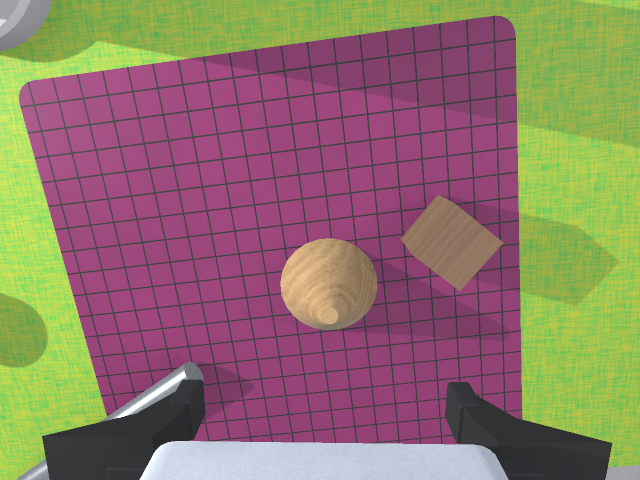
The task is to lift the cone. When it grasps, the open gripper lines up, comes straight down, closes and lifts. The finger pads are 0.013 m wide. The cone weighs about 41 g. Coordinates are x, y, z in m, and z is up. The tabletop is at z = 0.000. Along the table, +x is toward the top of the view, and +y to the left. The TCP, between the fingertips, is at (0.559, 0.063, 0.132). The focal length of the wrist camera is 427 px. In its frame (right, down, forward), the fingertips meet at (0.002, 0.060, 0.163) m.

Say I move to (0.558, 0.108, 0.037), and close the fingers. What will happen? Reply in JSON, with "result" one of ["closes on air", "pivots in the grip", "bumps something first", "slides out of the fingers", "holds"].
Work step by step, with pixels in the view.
Open fingertips: (173, 303) and (326, 304)
Their height above the table: 0.037 m
Way in: a finger hits the cone at (338, 313).
Answer: {"result": "bumps something first"}
